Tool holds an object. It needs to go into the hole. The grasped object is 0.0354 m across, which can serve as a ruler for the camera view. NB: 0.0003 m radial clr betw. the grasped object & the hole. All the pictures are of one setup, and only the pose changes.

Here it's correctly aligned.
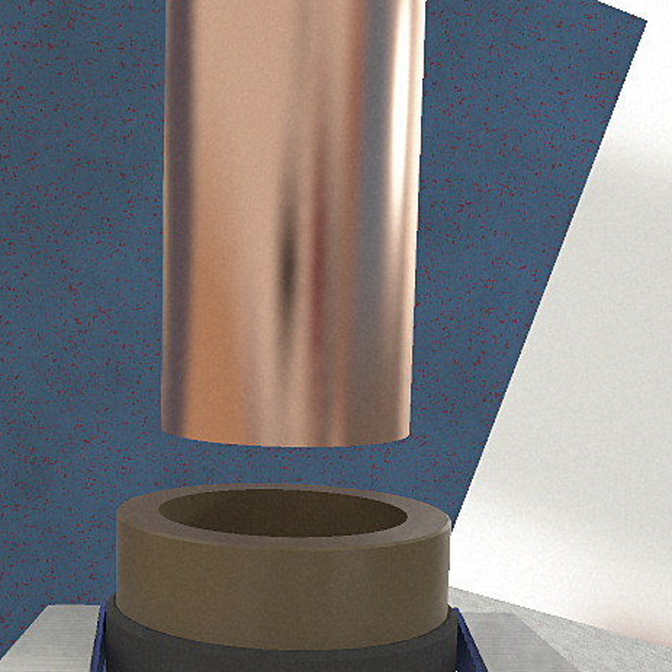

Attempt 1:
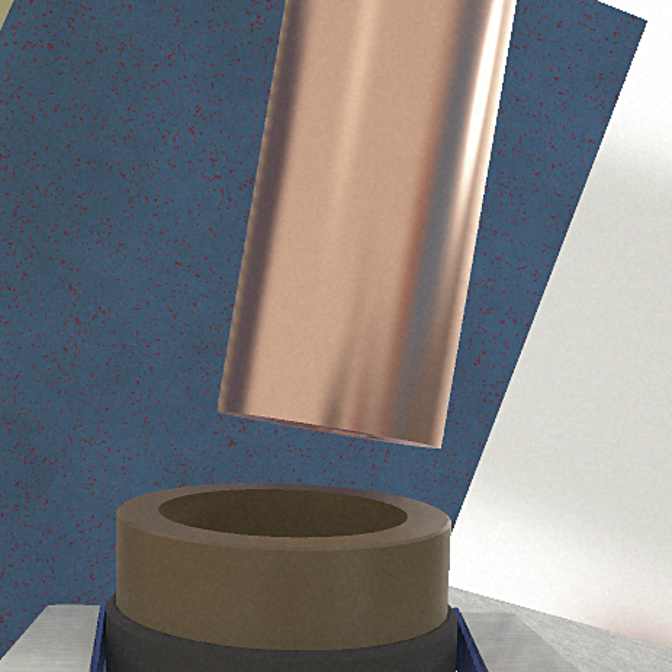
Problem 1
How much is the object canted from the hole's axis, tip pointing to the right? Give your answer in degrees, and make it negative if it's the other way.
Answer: -8
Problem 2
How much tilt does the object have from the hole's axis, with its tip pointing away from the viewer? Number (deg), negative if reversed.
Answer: -9
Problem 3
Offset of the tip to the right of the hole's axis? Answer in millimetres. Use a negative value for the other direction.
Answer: +6.5
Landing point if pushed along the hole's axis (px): (325, 491)

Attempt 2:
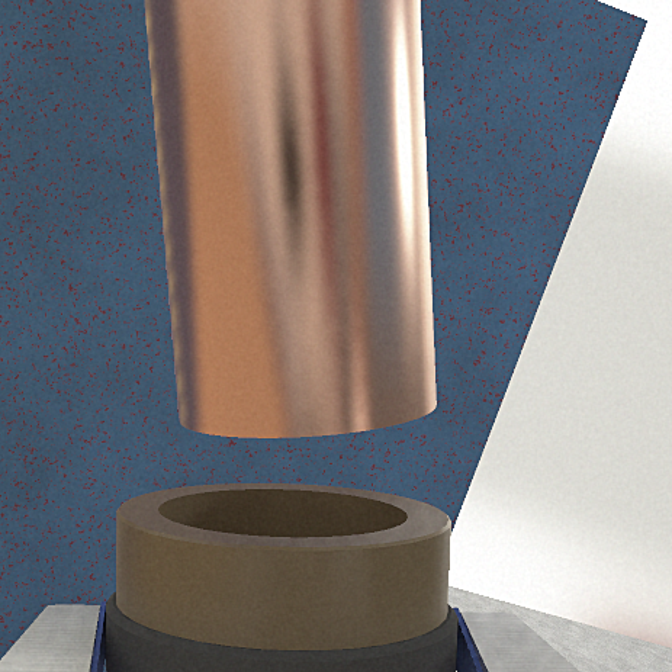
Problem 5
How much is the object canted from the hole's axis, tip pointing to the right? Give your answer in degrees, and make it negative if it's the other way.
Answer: +5
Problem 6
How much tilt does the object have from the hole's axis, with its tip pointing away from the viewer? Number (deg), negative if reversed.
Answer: +4
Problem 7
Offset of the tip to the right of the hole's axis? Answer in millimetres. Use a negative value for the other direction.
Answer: +3.1
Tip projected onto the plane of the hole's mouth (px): (303, 519)

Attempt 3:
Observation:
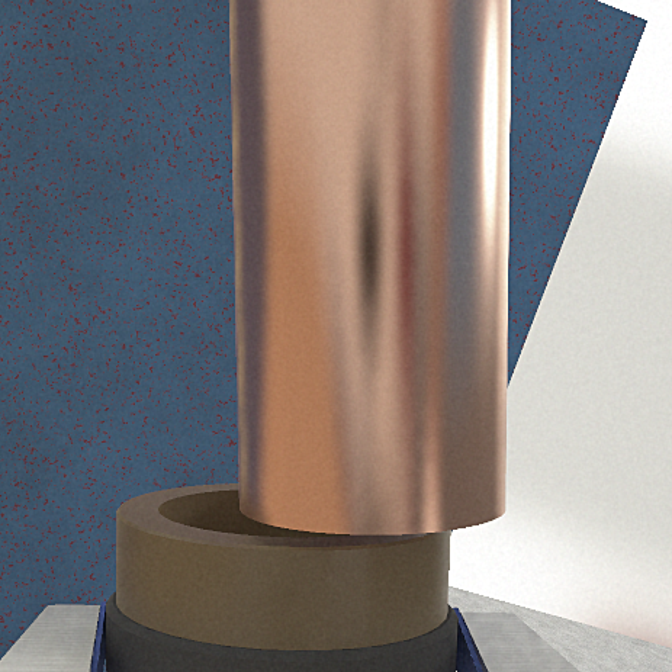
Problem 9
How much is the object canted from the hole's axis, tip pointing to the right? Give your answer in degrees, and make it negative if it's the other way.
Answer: +2
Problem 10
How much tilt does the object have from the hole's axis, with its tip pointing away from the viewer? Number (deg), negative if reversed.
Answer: +1
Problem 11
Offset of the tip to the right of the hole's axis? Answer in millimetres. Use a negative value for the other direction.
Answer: +12.2
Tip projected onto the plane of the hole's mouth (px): (369, 528)

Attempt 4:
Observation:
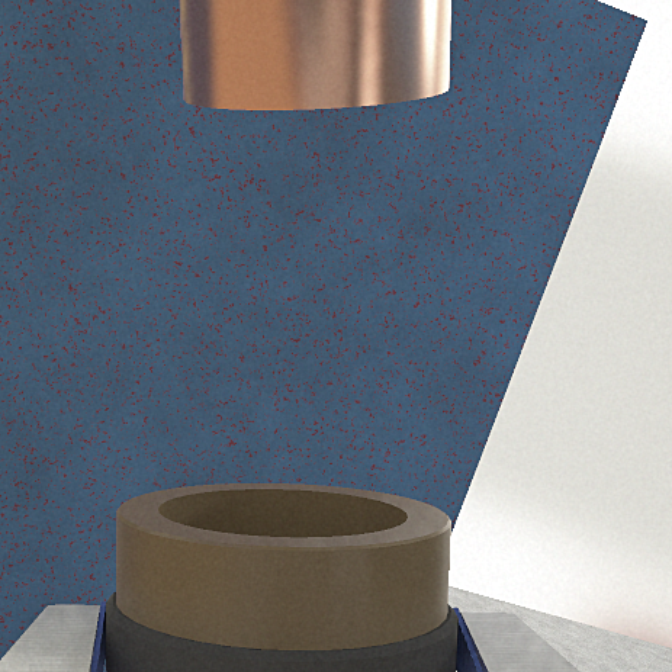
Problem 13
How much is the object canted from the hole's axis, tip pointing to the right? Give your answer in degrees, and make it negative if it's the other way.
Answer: +2
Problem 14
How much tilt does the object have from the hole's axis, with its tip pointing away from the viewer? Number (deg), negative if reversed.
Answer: +14
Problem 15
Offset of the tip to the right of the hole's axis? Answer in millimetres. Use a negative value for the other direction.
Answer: +3.1
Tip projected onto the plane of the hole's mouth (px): (303, 517)

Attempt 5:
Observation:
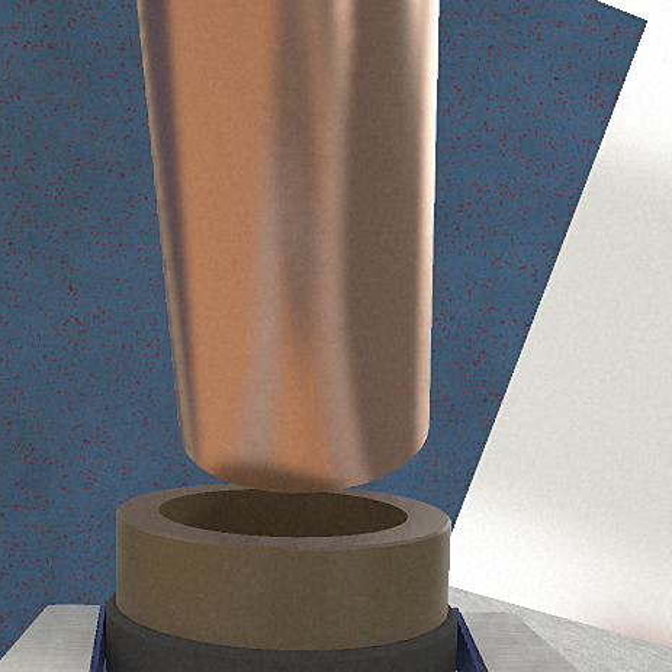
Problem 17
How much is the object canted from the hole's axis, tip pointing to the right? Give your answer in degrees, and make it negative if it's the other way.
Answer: +3
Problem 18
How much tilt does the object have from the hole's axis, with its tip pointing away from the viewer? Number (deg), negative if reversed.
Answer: +24
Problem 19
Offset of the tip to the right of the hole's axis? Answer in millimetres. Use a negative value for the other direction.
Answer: +2.7
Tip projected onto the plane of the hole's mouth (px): (300, 512)
